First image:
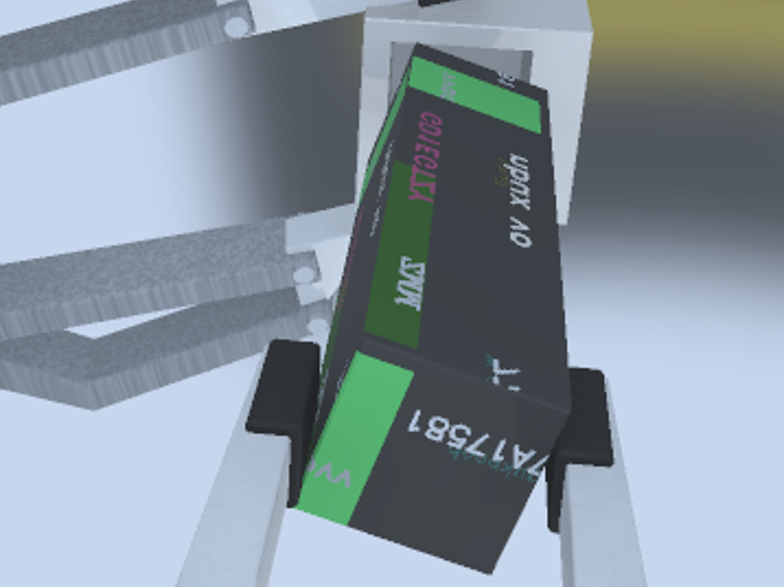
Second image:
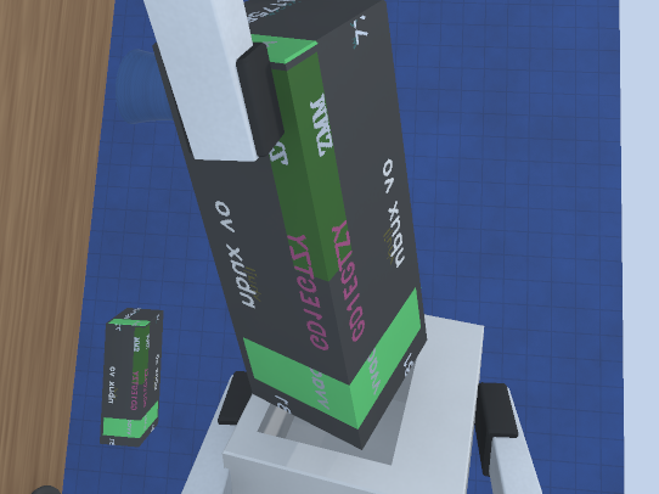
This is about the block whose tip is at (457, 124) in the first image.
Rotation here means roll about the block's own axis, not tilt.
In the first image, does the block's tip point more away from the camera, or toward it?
away

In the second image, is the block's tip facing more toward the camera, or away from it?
away

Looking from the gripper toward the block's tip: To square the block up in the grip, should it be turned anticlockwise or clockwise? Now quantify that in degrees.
16° anticlockwise

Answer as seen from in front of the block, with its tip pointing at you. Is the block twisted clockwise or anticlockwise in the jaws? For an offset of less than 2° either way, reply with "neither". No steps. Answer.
anticlockwise

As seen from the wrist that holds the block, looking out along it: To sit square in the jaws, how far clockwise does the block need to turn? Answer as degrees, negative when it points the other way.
-16

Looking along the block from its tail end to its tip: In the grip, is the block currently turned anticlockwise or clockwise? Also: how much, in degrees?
16° clockwise
